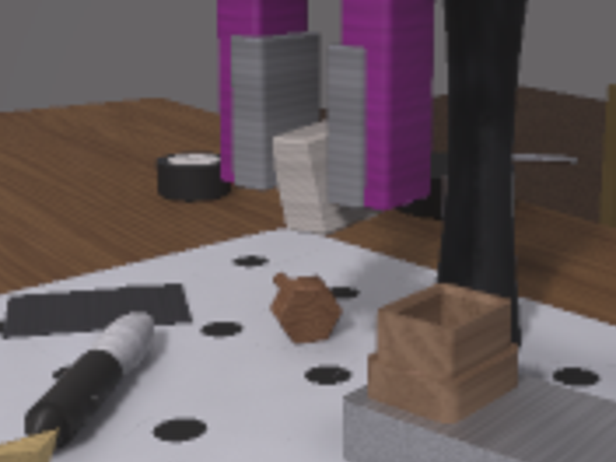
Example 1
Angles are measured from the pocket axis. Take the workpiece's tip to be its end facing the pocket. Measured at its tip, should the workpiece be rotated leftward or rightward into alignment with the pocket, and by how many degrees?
Leftward, 11°
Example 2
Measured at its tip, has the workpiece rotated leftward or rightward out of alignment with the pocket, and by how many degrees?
Rightward, 11°
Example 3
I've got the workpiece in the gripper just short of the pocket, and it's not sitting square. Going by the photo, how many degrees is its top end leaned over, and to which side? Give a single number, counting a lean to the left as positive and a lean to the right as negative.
11°
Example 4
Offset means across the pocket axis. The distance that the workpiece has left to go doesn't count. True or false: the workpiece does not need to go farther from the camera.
True
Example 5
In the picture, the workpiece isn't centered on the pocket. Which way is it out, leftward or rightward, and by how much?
Leftward, 25 mm
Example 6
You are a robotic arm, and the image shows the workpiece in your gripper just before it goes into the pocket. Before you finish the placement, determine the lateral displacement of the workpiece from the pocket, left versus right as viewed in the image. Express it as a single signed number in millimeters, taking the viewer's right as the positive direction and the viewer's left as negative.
-25 mm
